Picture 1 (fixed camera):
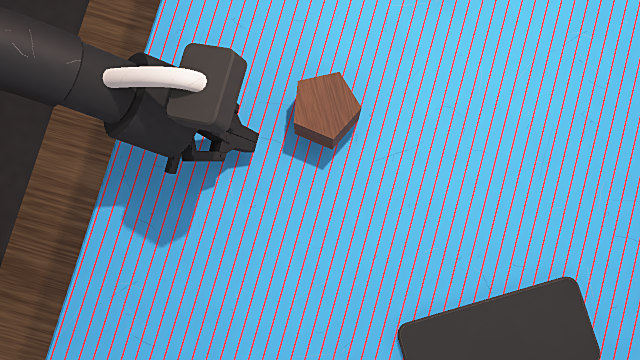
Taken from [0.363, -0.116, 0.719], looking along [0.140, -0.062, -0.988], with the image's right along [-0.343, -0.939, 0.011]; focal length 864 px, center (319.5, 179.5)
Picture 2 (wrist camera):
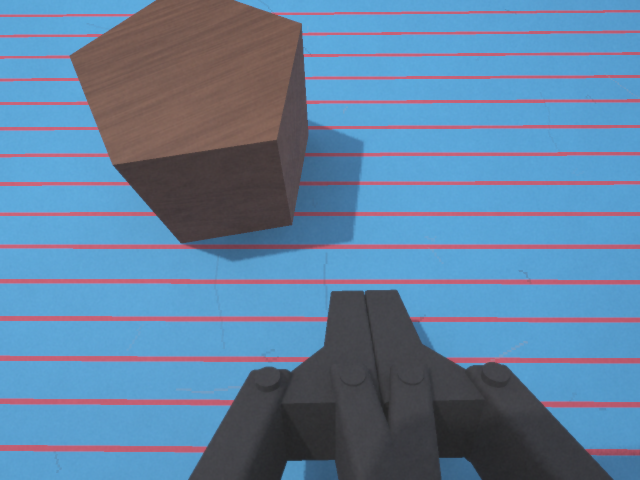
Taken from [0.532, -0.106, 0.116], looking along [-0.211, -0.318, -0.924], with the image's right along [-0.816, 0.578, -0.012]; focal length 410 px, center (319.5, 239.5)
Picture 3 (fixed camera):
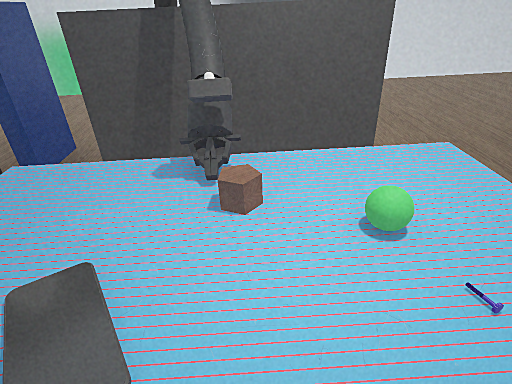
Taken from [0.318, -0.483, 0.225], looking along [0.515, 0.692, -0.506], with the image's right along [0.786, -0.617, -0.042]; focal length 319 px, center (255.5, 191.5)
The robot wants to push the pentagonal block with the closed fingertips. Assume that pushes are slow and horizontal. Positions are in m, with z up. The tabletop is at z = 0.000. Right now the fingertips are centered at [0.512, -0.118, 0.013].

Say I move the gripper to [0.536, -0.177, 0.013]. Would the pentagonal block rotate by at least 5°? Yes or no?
Yes

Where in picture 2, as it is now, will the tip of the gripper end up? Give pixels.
[169, 196]

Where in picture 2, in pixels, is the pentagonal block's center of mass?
[213, 127]

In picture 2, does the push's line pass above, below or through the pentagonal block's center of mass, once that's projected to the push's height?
Below it
